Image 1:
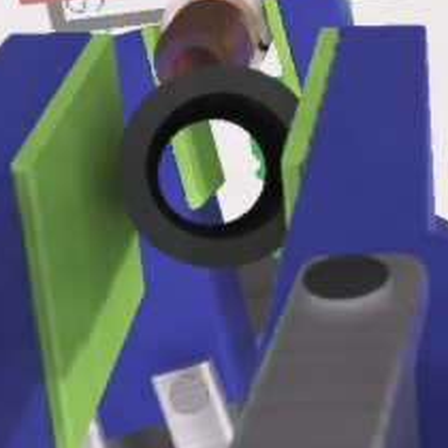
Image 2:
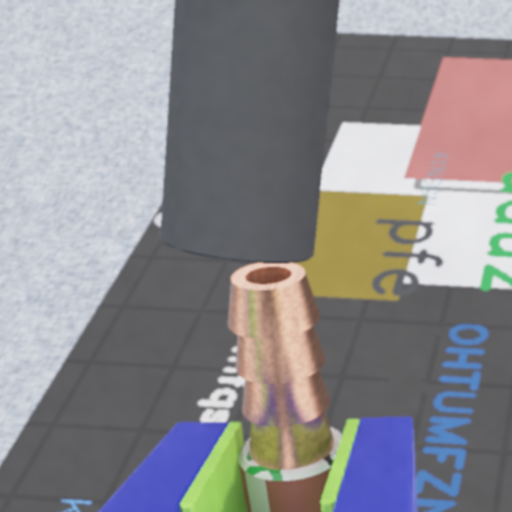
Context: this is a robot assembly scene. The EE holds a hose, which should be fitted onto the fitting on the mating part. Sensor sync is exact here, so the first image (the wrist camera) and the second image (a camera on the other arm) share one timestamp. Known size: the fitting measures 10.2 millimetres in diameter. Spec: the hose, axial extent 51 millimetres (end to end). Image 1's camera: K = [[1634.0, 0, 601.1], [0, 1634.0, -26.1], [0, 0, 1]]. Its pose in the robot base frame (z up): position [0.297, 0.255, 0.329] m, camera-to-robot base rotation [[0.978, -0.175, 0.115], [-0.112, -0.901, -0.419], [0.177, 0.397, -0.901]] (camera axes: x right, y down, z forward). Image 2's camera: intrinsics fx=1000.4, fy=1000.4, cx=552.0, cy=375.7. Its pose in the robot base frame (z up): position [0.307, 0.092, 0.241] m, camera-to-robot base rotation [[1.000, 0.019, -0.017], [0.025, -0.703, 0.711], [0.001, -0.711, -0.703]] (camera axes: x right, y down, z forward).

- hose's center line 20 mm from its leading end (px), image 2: [255, 40]
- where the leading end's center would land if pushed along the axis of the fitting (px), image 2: [248, 311]
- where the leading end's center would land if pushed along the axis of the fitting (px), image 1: [218, 155]
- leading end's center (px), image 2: [238, 248]
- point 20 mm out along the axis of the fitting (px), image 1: [174, 112]
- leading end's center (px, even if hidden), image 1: [212, 172]
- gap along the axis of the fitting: 7 mm
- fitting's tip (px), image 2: [268, 275]
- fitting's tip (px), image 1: [196, 70]
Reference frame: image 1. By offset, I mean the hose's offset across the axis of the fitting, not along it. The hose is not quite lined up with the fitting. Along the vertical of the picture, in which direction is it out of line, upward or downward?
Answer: Downward
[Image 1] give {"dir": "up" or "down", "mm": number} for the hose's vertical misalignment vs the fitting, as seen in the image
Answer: {"dir": "down", "mm": 9}
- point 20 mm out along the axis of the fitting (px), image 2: [243, 93]
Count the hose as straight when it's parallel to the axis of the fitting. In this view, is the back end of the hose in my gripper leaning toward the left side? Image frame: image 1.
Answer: No
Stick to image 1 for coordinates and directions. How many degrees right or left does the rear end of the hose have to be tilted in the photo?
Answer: 6° left.
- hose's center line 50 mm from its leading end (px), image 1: [221, 165]
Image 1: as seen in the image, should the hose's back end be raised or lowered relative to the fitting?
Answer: it should be lowered.
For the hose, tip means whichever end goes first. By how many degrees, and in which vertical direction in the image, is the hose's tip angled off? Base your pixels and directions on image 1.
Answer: 15° down
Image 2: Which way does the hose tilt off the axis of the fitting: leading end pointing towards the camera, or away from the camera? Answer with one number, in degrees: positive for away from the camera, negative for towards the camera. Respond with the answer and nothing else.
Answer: -10
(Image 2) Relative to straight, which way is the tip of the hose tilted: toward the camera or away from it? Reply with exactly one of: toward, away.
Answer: toward
